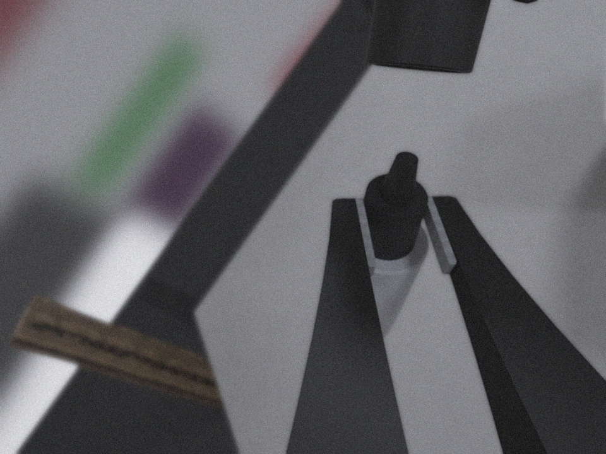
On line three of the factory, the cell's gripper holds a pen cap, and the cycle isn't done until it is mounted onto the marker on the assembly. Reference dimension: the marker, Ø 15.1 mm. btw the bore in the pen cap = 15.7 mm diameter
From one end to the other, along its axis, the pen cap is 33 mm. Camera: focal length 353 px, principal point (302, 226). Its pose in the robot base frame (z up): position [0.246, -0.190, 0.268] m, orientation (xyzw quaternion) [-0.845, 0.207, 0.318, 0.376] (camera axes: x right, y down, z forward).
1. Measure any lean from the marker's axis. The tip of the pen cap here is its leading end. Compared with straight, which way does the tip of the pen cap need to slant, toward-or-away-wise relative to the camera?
Away from the camera
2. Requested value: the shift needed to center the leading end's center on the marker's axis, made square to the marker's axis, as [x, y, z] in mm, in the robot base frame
[-1.9, -8.1, -0.5]
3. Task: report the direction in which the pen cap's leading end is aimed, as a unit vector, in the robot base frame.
[-0.76, -0.26, -0.60]
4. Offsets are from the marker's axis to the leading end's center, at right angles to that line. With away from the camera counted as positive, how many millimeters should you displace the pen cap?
-8 mm
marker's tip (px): (407, 158)
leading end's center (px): (416, 68)
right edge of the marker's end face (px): (418, 161)
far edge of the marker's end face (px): (408, 151)
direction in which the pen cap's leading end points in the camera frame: [-0.10, 0.91, 0.40]
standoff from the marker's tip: 14 mm
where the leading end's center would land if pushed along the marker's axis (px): (400, 133)
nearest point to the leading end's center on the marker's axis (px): (426, 93)
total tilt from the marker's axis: 28°
